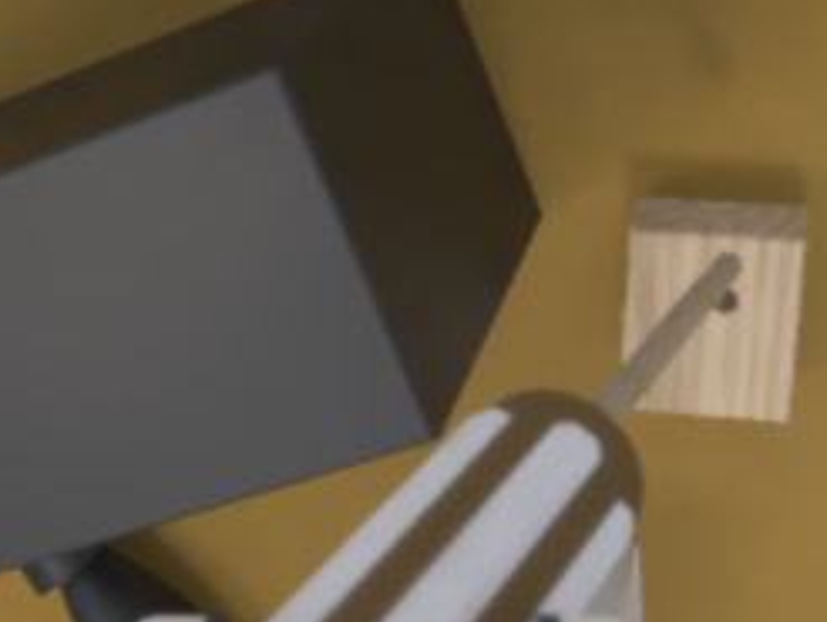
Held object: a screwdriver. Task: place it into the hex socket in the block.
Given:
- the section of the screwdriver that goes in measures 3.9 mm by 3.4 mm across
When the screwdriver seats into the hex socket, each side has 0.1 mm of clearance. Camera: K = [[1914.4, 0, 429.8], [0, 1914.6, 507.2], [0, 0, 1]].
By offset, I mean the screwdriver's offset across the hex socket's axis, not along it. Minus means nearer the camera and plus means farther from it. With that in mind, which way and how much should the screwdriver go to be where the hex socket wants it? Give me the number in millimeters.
+11.7 mm

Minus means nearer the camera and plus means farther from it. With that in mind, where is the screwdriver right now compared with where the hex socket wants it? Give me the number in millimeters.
-11.7 mm

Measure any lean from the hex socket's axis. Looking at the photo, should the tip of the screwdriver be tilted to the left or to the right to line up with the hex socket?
To the left.
